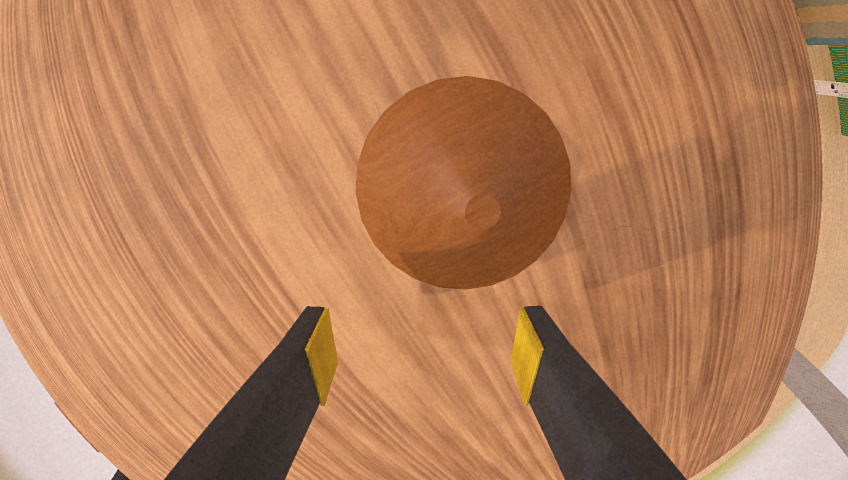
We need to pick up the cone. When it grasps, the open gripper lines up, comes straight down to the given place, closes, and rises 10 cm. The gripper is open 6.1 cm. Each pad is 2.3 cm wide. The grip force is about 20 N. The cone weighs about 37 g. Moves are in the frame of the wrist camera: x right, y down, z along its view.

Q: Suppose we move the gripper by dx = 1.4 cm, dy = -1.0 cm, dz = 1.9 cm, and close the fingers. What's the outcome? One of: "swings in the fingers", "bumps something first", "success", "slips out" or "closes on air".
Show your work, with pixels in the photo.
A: Open fingertips: (380, 299) and (536, 297)
Their height above the table: 0.9 cm
Way in: clear.
The fingers overlap it by 0.1 cm from their tips.
They meet a corner or a slope.
That's too steep for friction to hold.
Answer: slips out

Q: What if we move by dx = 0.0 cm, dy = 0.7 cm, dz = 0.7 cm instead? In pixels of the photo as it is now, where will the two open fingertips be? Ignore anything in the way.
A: (339, 348) and (508, 348)

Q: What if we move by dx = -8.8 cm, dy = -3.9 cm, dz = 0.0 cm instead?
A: (147, 223) and (259, 219)

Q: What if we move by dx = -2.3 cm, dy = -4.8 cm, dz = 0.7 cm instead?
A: (278, 198) and (445, 195)

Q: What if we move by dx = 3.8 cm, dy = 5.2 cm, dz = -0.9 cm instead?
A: (445, 476) and (599, 455)
